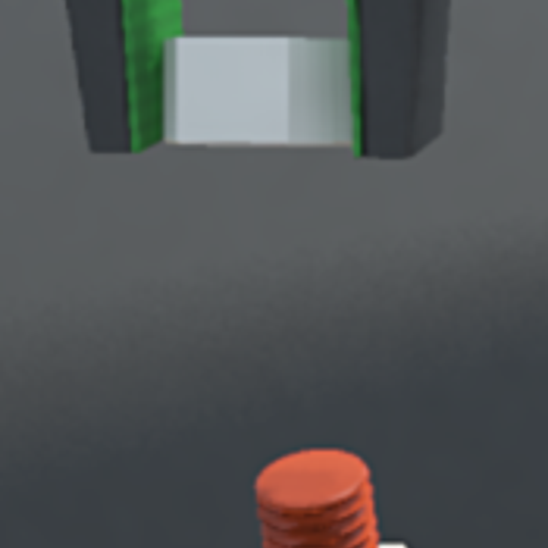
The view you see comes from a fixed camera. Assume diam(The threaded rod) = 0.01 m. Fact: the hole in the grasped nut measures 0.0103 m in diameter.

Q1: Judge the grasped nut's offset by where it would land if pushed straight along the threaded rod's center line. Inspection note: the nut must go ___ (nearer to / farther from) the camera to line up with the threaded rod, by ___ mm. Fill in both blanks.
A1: Nearer to, 1.7 mm
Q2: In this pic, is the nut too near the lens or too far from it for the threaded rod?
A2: Too far
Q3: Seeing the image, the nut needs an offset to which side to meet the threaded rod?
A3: The left
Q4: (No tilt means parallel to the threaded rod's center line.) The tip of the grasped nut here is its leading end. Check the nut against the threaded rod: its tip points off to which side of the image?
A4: Left
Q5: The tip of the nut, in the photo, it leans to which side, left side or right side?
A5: left
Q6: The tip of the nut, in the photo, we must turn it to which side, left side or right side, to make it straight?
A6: right
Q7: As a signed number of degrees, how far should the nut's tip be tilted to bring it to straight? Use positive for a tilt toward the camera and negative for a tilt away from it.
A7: -19°
